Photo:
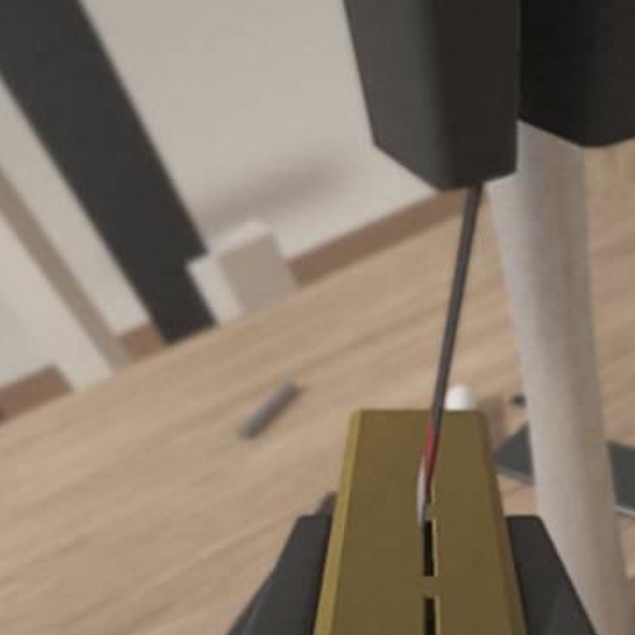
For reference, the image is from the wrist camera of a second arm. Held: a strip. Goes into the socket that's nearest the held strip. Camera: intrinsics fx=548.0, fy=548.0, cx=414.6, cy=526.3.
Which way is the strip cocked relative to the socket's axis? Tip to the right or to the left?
left

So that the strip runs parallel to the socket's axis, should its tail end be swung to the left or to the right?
left

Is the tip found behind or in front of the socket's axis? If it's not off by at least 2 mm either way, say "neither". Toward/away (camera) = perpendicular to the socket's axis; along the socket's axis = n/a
neither

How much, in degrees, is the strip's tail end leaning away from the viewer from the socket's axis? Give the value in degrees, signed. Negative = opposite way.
9

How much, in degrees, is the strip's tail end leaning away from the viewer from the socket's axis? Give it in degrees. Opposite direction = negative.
9

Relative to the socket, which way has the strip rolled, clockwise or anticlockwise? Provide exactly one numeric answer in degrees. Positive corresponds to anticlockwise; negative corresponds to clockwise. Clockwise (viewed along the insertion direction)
0
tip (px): (420, 507)
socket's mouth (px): (428, 544)
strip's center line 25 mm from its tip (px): (464, 247)
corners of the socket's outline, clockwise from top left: (423, 518), (432, 518), (434, 574), (424, 574)
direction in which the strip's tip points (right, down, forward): [-0.14, 0.82, 0.55]
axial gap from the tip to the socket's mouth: 6.9 mm
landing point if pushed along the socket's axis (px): (419, 553)
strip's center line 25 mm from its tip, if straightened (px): (422, 254)
